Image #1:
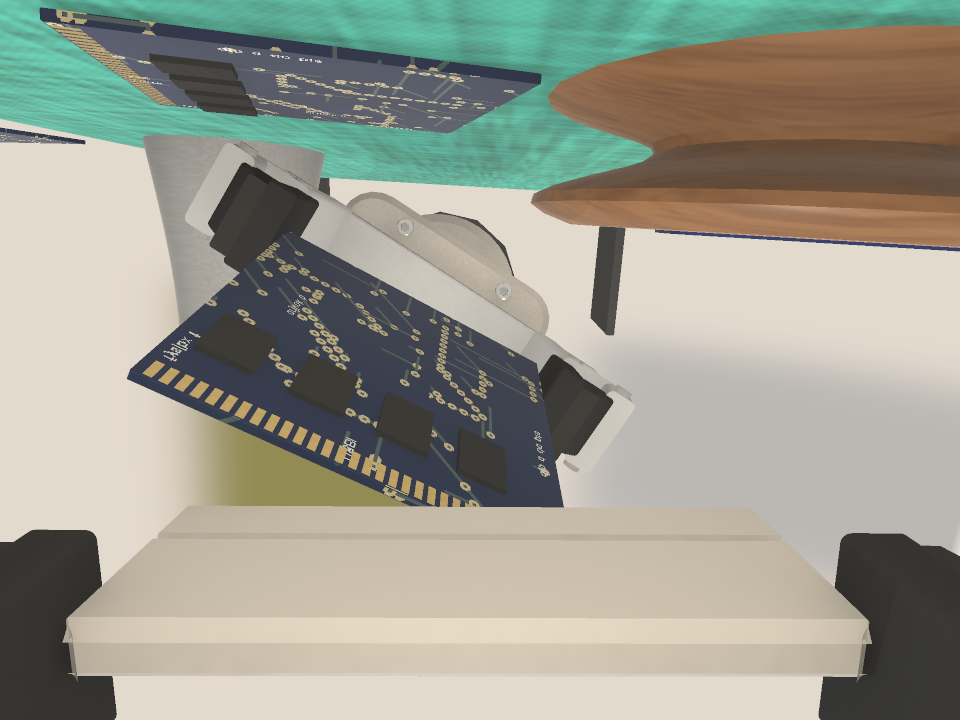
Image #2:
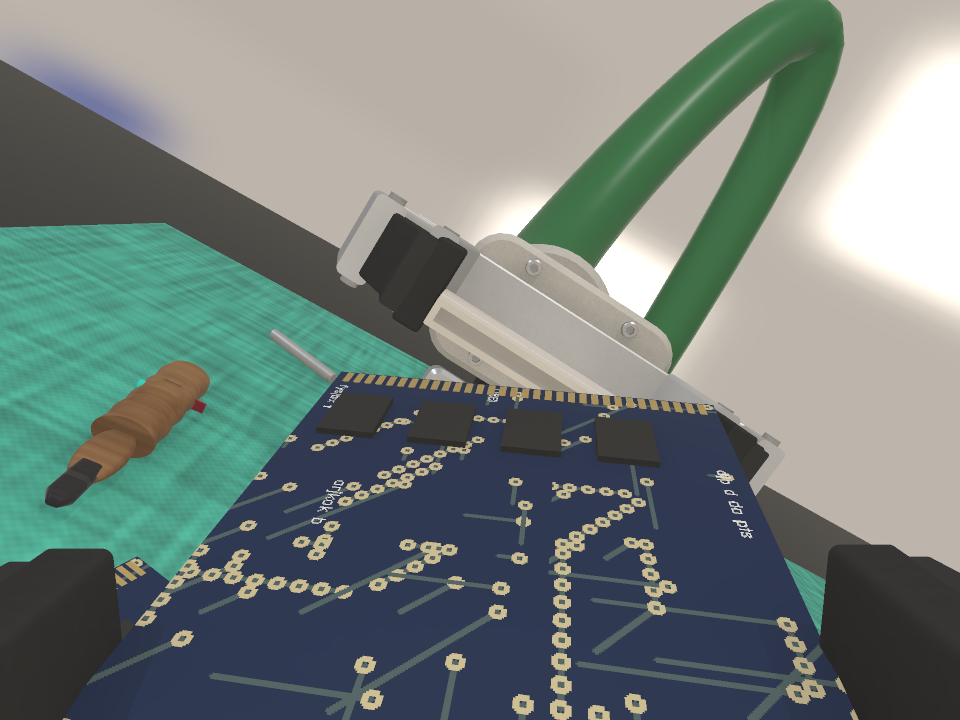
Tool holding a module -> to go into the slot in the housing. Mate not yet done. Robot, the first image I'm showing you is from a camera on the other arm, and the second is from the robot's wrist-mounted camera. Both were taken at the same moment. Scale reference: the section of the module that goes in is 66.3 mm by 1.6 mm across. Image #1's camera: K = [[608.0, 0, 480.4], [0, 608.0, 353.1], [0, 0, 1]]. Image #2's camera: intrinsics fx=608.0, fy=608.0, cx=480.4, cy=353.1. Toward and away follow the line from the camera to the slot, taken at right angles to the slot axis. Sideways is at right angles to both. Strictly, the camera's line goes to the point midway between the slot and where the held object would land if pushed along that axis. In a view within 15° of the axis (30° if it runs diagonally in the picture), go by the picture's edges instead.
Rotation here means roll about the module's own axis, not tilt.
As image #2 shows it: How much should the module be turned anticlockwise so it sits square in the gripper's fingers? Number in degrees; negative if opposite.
2
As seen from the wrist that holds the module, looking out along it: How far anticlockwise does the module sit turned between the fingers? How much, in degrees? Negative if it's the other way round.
-2
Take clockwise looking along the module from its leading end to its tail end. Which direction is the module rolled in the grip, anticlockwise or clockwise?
Anticlockwise
